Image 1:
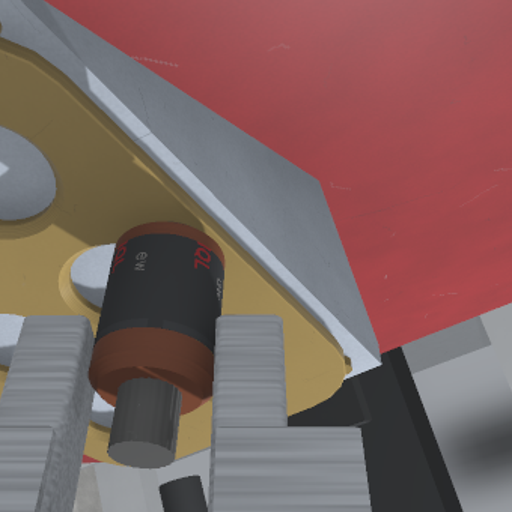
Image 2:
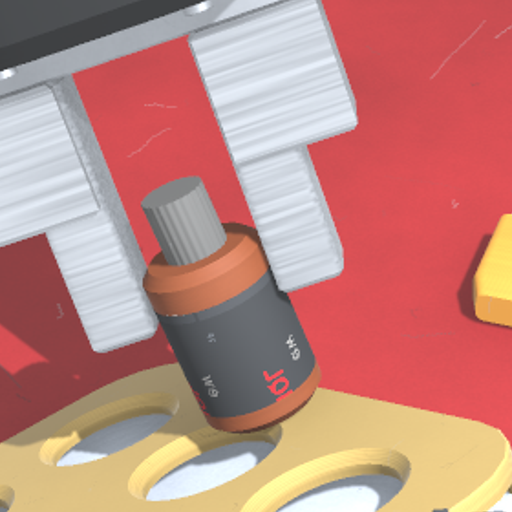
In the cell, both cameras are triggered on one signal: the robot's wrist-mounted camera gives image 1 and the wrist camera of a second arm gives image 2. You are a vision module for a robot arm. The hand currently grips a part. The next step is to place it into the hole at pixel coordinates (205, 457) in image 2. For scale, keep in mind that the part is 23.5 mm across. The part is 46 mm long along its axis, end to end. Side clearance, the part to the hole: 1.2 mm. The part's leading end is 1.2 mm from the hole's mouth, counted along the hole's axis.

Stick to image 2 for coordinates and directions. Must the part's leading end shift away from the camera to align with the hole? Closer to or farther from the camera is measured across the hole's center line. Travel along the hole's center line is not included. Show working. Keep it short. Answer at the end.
Image 2: leading end at x=267, y=403, hole at x=205, y=457
Image 1: leading end at x=170, y=252, hole at x=124, y=290
Let g be the gap along the axis, d the offset away from image 2's camera, and s the offset to the right in image 2
s ≈ 14.3 mm
In image 2 it looks 5.0 mm out along the axis: 0.93 g + 0.36 d - 0.01 s = 5.0
In image 1 it looks -9.8 mm out along the axis: 0.74 g - 0.61 d - 0.28 s = -9.8
Solving: g = 1.3 mm, d = 11.0 mm
Answer: No

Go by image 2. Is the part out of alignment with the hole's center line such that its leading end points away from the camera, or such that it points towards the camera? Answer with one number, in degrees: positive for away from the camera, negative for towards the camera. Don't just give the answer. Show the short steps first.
Leading end at x=267, y=403
30 mm back along its center line: x=205, y=268
If it were straight, that would be at x=213, y=260
The difference has a component of 4.0 px towards the camera
At about 1.42 px/mm, that's 4.0 / 1.42 = 2.8 mm
Its tail end leans asin(2.8 / 30) = 5° that way, so its leading end points away from the camera
Answer: 5

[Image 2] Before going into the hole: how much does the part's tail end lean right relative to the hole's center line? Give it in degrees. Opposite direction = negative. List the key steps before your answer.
Leading end at x=267, y=403
30 mm back along its center line: x=205, y=268
If it were straight, that would be at x=213, y=260
The difference has a component of 10.0 px left
At about 5.47 px/mm, that's 10.0 / 5.47 = 1.8 mm
Its tail end leans asin(1.8 / 30) = 3° that way, so its leading end points right
Answer: -3
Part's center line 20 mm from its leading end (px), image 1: x=159, y=329
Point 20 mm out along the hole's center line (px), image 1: x=112, y=360
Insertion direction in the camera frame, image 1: [0.01, -0.73, 0.69]
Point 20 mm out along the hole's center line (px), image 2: x=166, y=360
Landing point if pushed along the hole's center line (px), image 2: x=269, y=409
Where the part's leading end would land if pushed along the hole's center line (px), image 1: x=171, y=248

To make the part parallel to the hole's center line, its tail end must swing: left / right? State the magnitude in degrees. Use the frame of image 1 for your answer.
1° right
